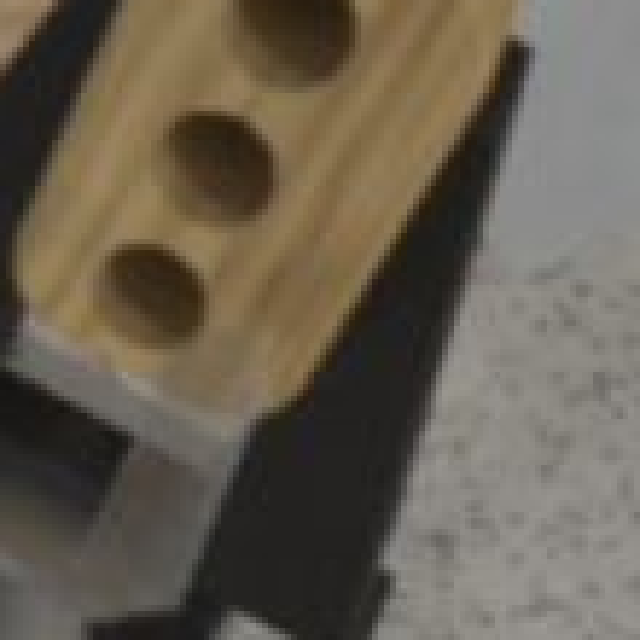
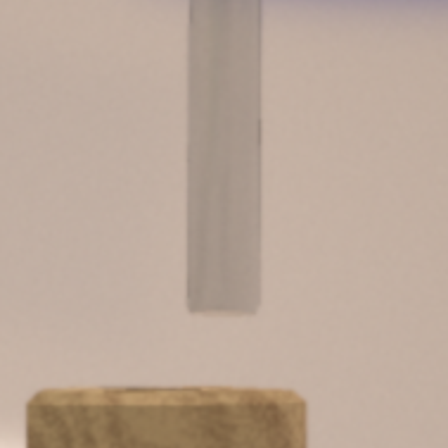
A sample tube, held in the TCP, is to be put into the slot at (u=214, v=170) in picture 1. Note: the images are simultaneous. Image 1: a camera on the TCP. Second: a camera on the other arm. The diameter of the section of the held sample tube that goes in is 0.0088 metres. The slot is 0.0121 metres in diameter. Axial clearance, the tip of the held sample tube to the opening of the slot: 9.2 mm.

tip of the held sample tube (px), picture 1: x=225, y=361
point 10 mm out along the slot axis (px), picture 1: x=185, y=220
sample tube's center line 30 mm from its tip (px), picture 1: x=142, y=547
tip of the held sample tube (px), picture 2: x=222, y=314
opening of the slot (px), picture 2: x=138, y=389
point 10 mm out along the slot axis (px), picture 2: x=137, y=315
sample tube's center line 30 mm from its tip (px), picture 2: x=224, y=70
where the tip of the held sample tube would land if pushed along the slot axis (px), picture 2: x=223, y=389
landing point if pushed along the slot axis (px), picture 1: x=249, y=312

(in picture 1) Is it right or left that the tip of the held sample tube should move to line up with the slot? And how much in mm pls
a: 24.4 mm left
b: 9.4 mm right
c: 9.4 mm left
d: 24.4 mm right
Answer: c

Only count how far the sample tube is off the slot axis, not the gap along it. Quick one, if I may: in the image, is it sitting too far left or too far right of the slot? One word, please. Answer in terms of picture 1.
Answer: right

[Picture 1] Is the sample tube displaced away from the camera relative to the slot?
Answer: Yes

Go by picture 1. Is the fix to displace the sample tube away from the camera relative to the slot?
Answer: No
